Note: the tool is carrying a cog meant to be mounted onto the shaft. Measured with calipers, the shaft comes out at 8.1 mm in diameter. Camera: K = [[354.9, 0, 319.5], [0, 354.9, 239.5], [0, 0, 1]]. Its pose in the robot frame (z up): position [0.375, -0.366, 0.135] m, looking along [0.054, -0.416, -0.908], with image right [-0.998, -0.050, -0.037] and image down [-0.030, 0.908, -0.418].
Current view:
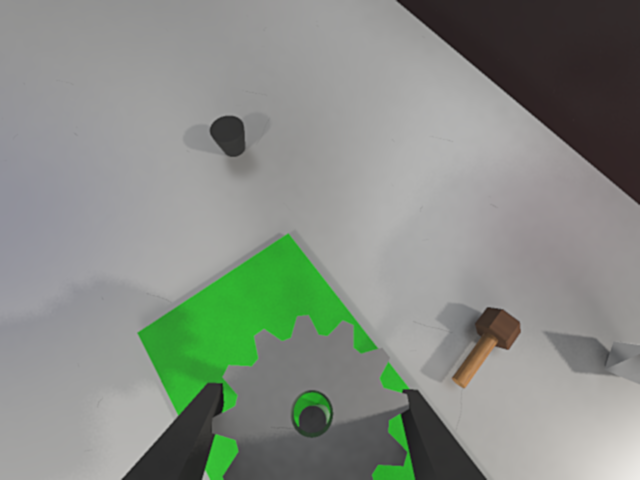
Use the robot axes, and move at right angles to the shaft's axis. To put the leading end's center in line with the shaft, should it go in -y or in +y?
+y

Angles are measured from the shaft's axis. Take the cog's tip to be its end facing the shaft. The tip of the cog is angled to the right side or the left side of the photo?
It is angled to the left side.

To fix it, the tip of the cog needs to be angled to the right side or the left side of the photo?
It needs to be angled to the right side.

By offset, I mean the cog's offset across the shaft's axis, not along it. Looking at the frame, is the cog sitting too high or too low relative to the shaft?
Too high

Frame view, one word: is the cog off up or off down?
up

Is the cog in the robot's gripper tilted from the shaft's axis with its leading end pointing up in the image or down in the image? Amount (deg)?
0°

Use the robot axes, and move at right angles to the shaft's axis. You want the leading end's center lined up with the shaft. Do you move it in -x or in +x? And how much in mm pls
-x, 0.2 mm

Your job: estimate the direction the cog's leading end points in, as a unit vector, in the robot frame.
[0.06, 0.01, -1.00]

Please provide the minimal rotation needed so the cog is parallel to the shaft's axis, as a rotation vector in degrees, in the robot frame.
[-1, 3, 0]

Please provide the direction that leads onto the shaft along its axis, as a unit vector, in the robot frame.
[0.00, 0.00, -1.00]
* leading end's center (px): [311, 412]
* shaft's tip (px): [312, 420]
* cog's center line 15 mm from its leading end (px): [311, 413]
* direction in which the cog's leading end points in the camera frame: [-0.02, 0.43, 0.90]

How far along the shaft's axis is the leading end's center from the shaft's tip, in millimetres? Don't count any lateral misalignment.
Hard to tell when looking along the axis: roughly 0 to 12 mm. A look from the side would settle it.
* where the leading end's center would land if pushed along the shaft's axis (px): [312, 412]
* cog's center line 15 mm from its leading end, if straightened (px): [308, 413]
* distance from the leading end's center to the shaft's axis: 2.2 mm
